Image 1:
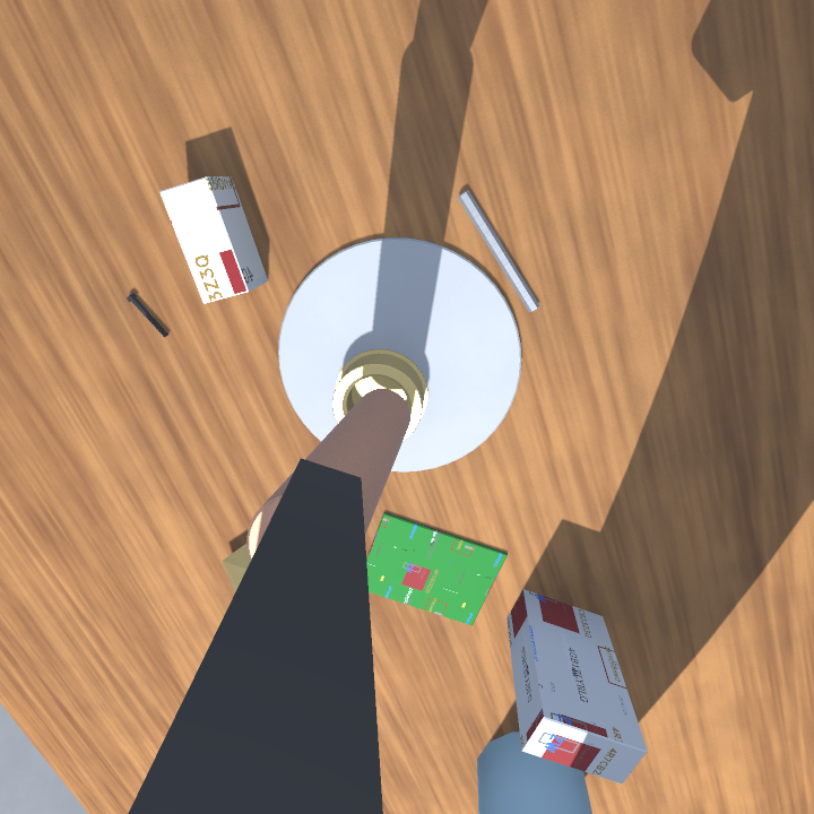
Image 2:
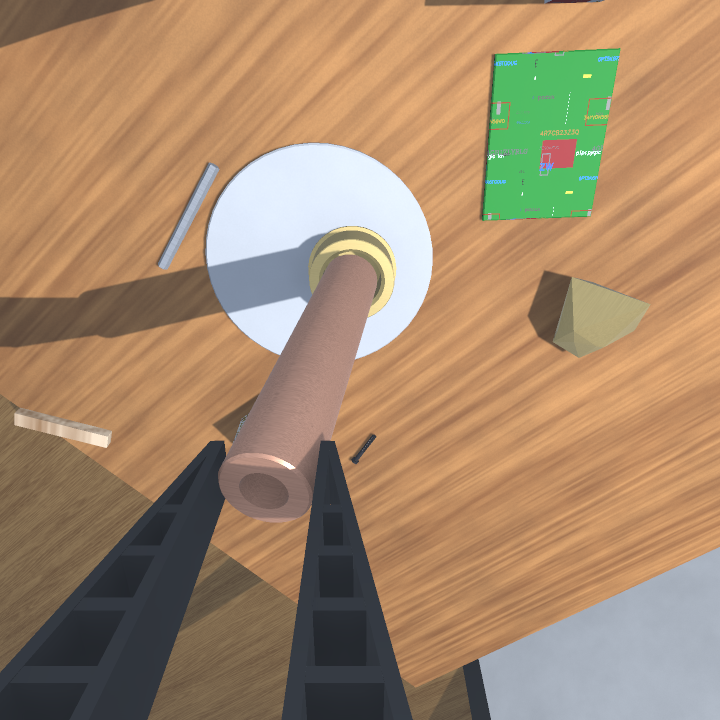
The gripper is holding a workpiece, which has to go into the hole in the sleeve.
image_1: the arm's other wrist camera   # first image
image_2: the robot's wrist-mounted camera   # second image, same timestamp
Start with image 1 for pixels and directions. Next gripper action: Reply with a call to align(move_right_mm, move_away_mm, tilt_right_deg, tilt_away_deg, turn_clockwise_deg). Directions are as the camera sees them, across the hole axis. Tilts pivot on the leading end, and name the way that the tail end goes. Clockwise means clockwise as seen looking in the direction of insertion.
align(-3.9, 0.1, 4, 9, 0)
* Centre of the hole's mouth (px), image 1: (376, 407)
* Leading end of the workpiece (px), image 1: (382, 416)
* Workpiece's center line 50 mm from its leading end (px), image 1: (364, 445)
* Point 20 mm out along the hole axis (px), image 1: (371, 423)
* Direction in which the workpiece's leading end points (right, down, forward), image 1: [0.10, -0.21, 0.97]
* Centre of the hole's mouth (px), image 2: (351, 281)
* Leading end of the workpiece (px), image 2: (350, 279)
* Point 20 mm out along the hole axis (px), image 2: (351, 296)
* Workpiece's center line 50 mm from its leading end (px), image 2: (330, 329)
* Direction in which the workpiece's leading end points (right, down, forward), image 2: [0.15, -0.54, 0.83]
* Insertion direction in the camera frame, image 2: [0.00, -0.48, 0.88]
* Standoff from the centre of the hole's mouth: 8.2 mm
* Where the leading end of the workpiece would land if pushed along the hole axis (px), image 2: (351, 274)
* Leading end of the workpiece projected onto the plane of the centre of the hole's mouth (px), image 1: (384, 409)
